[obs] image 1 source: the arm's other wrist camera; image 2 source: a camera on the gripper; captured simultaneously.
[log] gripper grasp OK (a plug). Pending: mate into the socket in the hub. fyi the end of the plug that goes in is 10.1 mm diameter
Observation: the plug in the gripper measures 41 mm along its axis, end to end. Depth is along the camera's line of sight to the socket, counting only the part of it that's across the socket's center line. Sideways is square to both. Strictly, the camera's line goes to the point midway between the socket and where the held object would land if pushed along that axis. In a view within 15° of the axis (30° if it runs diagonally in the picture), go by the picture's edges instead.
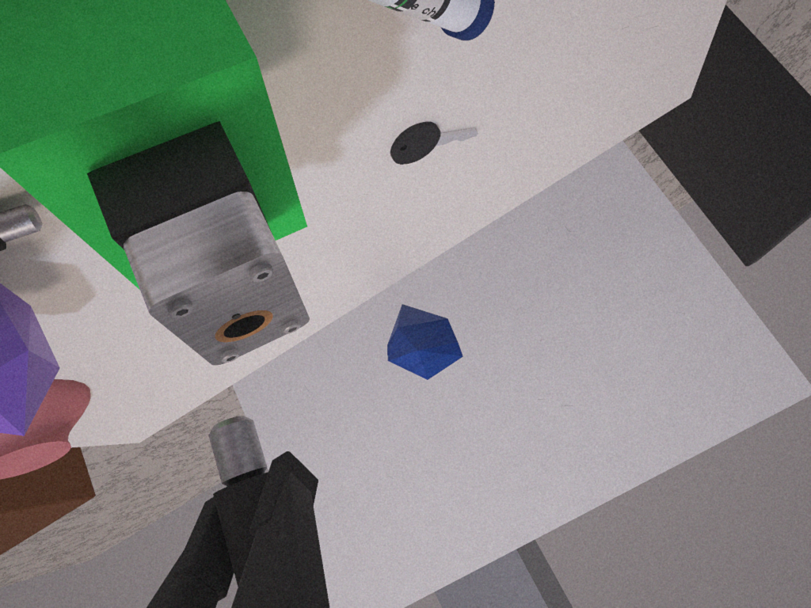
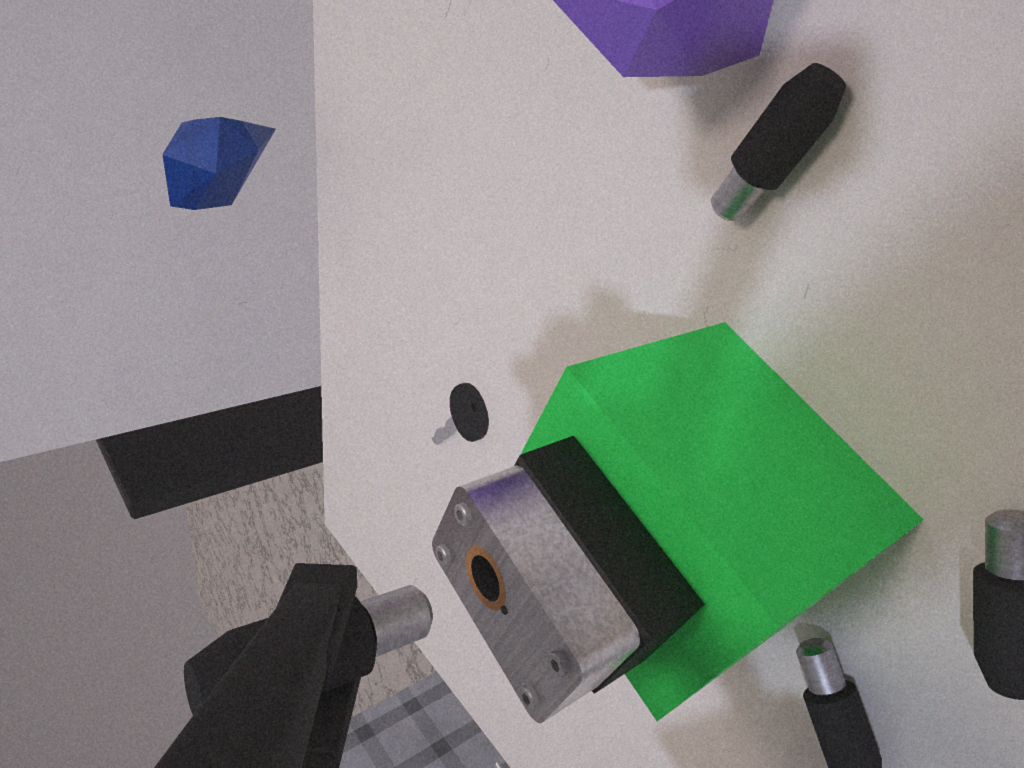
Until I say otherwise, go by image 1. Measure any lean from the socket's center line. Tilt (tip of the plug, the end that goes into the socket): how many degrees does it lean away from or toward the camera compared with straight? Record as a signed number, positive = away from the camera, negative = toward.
-3.7°

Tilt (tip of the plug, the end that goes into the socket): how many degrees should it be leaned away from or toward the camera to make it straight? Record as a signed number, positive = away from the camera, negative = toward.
3.7°

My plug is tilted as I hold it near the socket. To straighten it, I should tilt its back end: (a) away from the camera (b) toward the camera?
b

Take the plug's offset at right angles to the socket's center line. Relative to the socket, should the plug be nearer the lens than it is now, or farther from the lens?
Farther

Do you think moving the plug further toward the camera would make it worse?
Yes

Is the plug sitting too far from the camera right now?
No

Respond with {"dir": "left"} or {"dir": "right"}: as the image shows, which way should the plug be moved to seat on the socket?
{"dir": "right"}

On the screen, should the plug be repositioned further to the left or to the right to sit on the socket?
It should be repositioned further to the right.

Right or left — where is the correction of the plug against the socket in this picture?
Right

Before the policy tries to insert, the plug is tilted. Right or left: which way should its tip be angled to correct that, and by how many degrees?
Left, 6.1 degrees

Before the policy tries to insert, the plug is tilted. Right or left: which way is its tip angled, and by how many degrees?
Right, 6.1 degrees
